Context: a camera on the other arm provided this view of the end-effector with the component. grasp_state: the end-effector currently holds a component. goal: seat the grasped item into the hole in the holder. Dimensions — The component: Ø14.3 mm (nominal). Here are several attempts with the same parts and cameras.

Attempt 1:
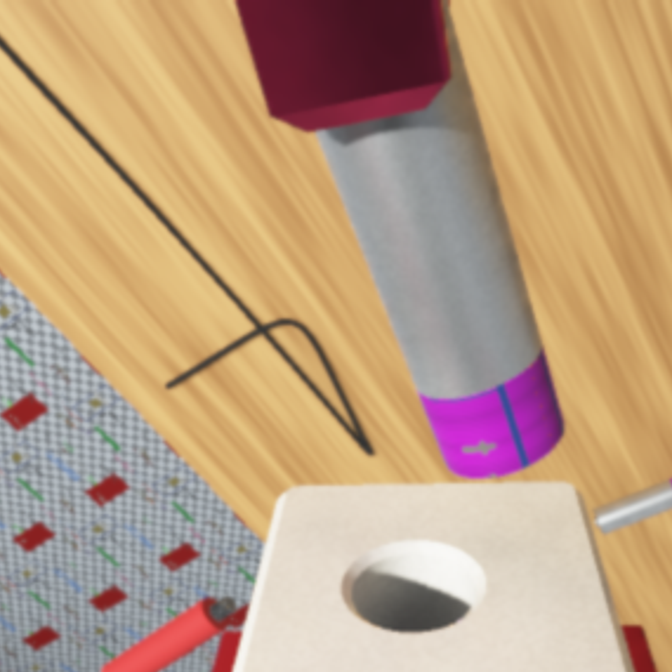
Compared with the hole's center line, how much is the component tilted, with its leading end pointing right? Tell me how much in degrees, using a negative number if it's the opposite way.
+19
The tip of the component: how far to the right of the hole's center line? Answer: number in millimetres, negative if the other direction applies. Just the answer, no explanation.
+10
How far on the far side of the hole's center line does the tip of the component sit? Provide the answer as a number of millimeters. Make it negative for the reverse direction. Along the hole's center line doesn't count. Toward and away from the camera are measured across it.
+9
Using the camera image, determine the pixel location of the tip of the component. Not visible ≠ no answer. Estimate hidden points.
x=504, y=443
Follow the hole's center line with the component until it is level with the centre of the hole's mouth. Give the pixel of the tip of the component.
x=499, y=540

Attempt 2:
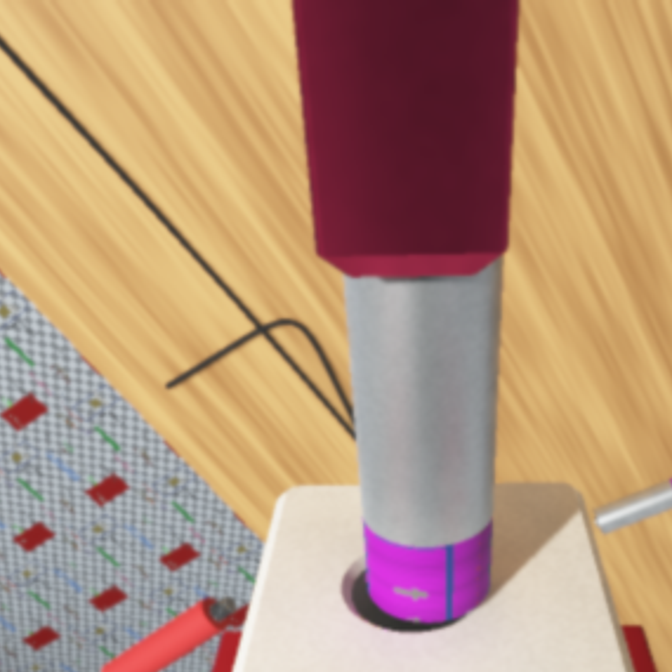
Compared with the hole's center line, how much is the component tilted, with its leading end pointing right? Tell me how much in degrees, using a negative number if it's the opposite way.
0
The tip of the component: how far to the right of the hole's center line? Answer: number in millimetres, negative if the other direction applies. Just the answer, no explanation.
+2
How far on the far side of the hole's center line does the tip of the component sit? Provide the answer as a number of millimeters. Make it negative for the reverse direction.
-1
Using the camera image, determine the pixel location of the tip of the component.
x=428, y=583
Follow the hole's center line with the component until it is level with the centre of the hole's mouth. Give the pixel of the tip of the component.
x=428, y=587

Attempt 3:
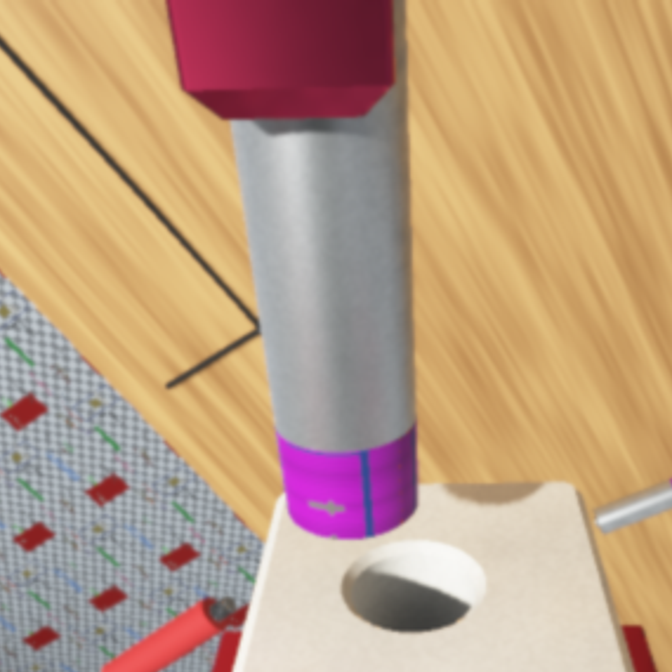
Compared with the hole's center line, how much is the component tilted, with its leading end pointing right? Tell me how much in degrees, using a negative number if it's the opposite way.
0
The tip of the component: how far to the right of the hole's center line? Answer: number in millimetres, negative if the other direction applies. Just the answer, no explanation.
-6
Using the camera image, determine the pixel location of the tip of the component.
x=353, y=504
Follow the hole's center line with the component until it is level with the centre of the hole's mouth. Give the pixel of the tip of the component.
x=360, y=585

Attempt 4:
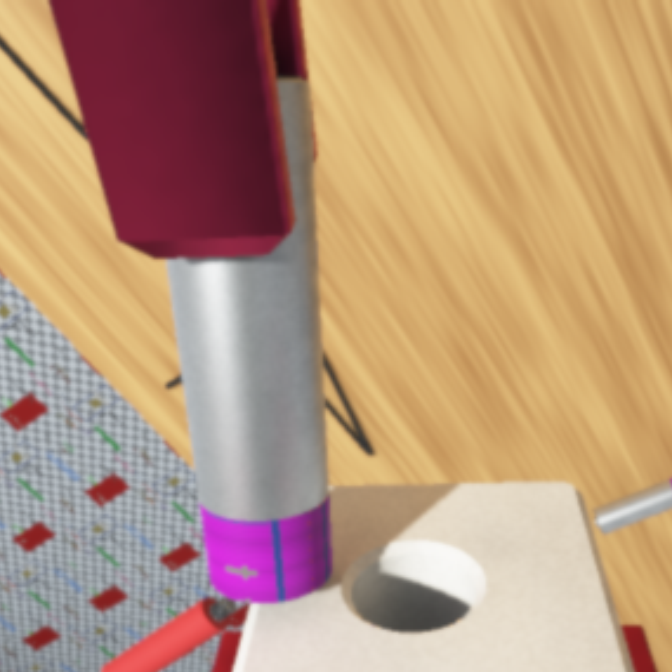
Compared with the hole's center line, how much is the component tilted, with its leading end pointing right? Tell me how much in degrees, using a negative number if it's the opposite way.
-3
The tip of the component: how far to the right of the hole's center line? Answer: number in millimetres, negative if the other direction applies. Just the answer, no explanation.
-16
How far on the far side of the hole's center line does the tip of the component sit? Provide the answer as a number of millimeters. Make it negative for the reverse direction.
+3
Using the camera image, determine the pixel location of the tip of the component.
x=272, y=573
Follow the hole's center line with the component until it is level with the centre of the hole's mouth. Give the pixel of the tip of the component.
x=273, y=581

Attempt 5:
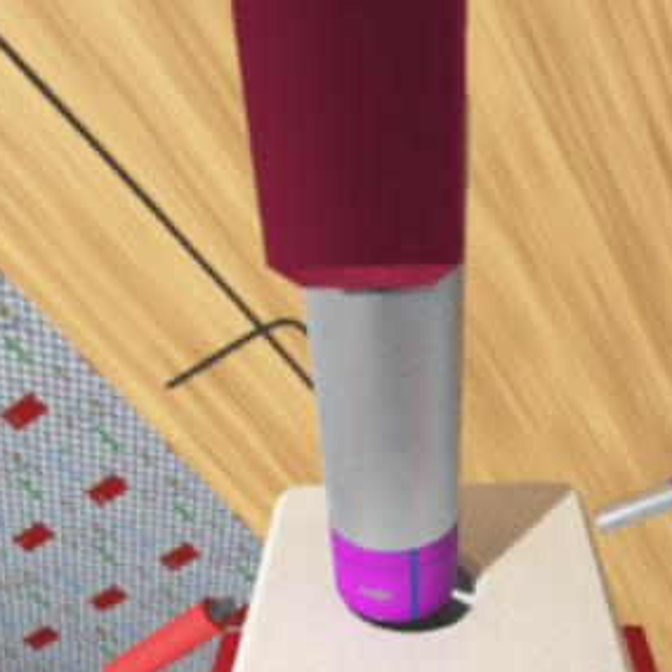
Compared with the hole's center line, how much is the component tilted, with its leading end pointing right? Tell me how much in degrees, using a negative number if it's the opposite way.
0
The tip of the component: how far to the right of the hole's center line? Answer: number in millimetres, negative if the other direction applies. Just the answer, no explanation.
-2
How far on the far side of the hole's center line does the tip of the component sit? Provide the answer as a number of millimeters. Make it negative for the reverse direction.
0
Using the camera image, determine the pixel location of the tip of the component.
x=396, y=579
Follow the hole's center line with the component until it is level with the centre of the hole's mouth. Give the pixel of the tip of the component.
x=396, y=583

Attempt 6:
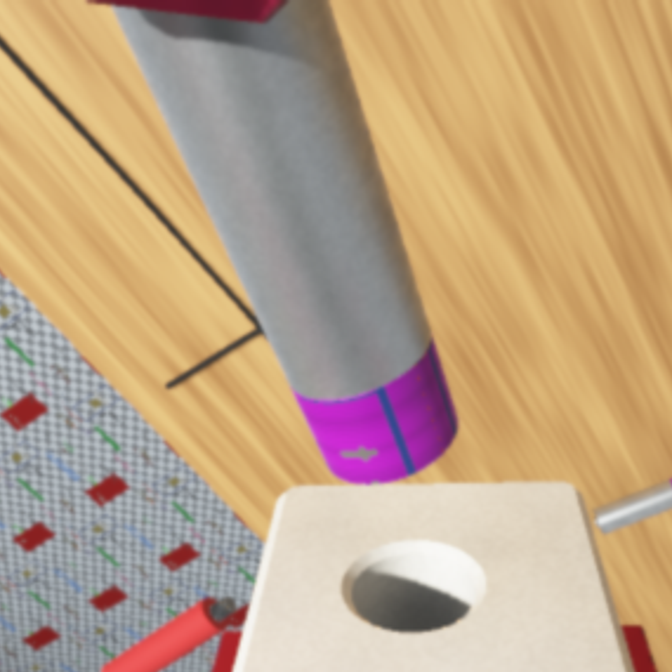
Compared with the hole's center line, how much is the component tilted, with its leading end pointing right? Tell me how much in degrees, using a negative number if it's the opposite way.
+15
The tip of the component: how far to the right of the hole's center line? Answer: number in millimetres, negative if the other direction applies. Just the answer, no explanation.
-2
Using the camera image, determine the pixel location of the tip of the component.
x=392, y=441
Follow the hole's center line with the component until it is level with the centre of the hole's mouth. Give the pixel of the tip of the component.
x=399, y=584

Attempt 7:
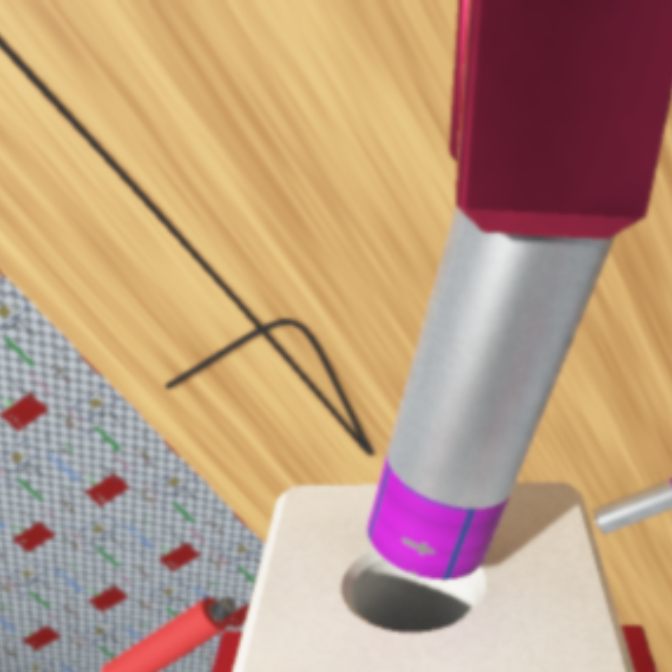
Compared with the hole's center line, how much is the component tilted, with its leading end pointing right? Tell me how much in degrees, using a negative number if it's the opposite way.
-16
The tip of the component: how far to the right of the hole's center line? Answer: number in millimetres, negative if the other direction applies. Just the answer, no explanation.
+2
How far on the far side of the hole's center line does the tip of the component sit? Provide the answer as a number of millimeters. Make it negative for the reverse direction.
+3
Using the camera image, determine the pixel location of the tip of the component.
x=425, y=541
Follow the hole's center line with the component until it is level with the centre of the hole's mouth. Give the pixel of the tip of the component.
x=426, y=568

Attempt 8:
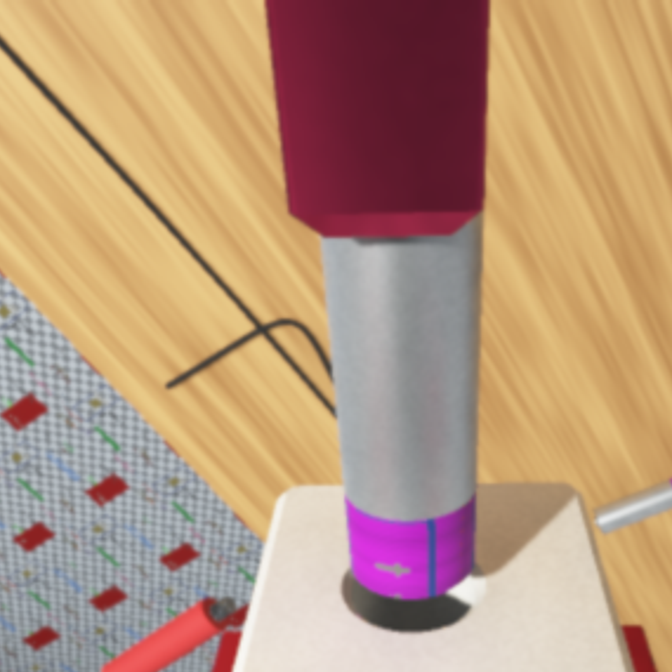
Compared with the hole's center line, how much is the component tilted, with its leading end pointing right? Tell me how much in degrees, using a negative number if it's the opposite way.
0
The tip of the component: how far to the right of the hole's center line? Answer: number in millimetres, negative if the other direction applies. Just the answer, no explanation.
0
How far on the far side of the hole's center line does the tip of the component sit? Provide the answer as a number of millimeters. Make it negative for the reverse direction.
0
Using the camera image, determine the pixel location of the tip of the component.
x=412, y=561
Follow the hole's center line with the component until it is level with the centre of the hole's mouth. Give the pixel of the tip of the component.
x=413, y=583
